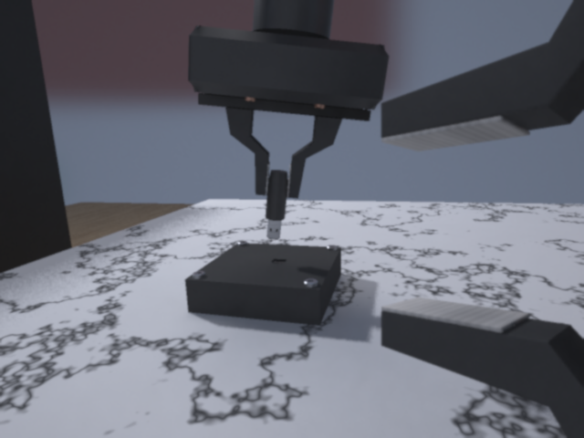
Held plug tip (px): (273, 237)
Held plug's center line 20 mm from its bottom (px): (276, 204)
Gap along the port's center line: 15.5 mm
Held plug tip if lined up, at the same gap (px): (277, 236)
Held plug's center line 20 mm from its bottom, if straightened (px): (271, 204)
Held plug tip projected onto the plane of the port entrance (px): (274, 262)

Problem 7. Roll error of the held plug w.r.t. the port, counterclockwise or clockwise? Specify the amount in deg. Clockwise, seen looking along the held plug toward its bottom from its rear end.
Unclear from this view: probably between 6° counterclockwise and 41° counterclockwise. A closer look or another angle would help.

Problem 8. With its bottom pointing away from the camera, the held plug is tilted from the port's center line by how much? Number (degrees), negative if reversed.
+4
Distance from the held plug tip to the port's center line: 3.3 mm
